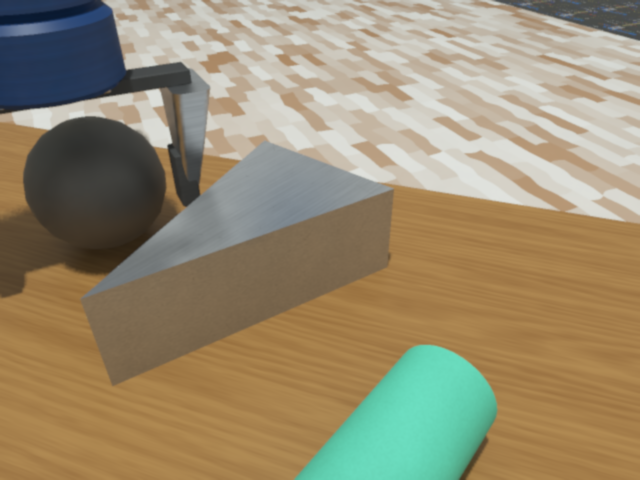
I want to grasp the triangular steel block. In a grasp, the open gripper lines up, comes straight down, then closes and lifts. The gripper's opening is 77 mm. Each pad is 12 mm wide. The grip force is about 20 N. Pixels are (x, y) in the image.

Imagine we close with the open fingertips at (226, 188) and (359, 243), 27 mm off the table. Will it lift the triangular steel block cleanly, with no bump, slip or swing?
No.
